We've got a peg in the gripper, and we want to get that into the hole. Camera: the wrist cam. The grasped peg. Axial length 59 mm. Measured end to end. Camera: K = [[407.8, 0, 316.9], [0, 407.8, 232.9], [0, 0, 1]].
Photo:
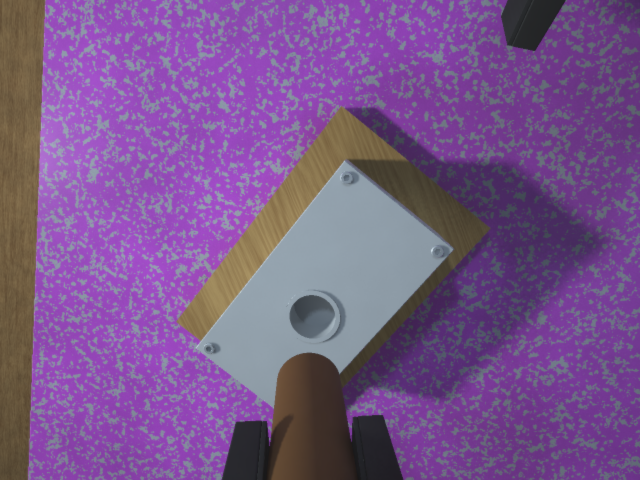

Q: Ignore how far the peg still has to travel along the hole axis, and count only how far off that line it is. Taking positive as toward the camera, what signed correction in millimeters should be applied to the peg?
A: -1.5 mm
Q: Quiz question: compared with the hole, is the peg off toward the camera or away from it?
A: Toward it
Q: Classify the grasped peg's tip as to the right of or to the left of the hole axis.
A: right
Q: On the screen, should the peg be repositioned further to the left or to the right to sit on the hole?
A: It should be repositioned further to the left.
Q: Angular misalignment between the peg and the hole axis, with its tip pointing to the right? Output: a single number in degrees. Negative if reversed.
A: -7.3
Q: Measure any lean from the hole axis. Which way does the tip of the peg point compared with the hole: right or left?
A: Left
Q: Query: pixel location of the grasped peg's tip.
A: [308, 381]
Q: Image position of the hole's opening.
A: [312, 317]
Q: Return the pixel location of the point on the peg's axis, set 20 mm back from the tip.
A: [309, 419]
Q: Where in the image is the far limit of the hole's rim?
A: [307, 337]
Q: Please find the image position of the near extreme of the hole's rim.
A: [317, 295]
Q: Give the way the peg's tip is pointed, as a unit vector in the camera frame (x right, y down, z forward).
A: [-0.04, -0.19, 0.98]
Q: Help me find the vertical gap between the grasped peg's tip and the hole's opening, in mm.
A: 57.0
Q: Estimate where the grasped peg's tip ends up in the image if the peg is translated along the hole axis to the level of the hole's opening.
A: [322, 316]
